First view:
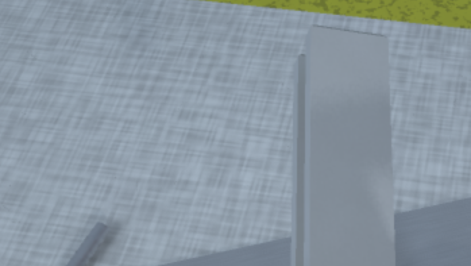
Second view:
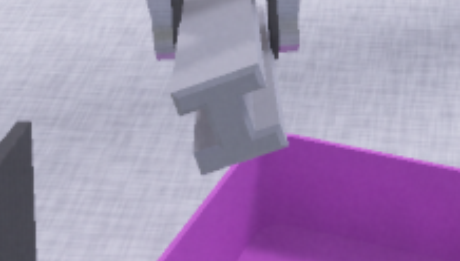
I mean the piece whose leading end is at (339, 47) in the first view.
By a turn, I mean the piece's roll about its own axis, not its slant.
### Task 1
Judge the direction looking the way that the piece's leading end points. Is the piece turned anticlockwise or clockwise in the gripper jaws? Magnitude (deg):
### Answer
Clockwise, 15.8°
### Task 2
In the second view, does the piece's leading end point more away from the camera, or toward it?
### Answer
Toward
